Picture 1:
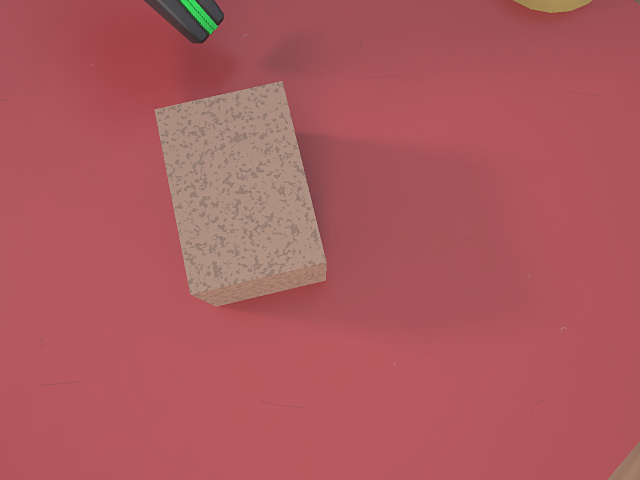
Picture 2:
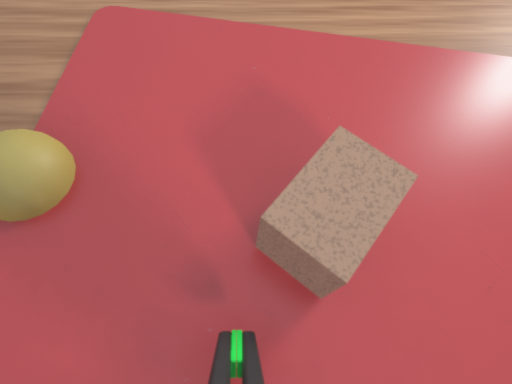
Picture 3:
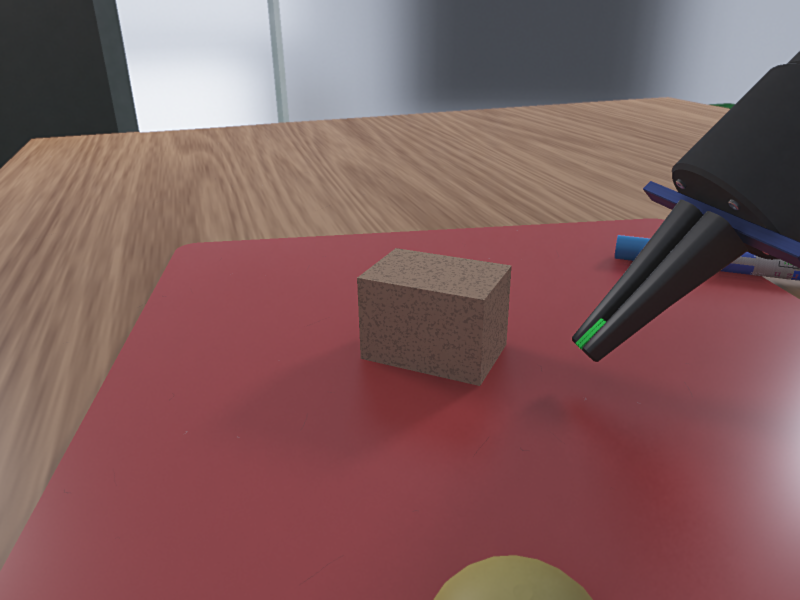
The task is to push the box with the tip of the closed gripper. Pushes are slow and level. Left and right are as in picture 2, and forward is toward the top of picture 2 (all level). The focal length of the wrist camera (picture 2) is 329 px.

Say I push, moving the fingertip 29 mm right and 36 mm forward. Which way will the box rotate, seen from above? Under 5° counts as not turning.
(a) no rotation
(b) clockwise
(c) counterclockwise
a

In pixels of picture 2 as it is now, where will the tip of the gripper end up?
(299, 257)

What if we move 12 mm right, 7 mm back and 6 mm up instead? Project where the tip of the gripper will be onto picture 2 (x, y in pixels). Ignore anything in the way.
(265, 356)

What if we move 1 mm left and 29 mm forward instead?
(236, 269)

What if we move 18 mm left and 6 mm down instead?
(196, 338)
